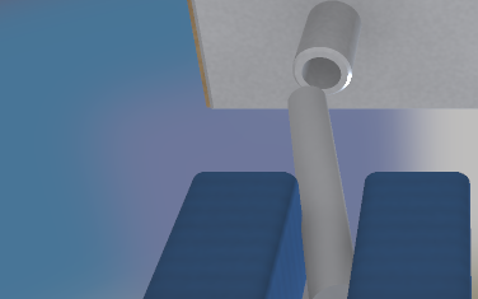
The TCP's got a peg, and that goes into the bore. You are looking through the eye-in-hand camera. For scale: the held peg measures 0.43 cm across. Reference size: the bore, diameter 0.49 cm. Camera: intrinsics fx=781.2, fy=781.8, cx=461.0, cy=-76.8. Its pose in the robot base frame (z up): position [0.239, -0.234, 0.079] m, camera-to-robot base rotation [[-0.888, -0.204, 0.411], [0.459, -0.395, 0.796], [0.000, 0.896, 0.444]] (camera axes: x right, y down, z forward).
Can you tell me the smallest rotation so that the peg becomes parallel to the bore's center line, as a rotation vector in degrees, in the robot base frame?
[0, 0, 15]
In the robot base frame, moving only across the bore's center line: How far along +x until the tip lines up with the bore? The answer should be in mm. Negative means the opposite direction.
0
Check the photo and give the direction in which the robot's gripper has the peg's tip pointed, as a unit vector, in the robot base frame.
[0.67, 0.74, 0.01]
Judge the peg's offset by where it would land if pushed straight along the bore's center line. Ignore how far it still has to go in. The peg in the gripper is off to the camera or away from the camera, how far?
To the camera, 3 mm.
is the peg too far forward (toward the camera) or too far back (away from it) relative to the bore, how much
too far forward, 3 mm
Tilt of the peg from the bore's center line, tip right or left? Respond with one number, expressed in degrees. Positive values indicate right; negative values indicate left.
-14.3
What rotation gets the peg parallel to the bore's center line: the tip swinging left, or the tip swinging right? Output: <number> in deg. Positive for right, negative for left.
14.3
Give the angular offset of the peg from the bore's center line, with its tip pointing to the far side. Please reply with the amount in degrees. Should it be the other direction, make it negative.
4.8
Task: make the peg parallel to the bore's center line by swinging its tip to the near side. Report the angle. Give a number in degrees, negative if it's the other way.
4.8
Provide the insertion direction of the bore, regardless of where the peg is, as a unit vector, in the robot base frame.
[0.46, 0.89, 0.00]
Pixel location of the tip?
(307, 101)
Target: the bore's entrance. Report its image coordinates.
(321, 73)
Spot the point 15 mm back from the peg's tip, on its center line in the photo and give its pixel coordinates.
(321, 199)
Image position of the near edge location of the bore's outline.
(325, 57)
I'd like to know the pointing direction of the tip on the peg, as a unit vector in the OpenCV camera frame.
[-0.26, -0.42, 0.87]
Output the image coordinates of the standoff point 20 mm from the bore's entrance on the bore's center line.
(289, 196)
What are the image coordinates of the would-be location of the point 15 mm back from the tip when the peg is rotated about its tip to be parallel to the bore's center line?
(279, 204)
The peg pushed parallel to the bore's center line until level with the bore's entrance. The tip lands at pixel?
(319, 55)
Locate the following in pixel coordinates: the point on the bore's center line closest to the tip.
(309, 120)
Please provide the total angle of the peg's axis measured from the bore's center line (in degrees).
15.1
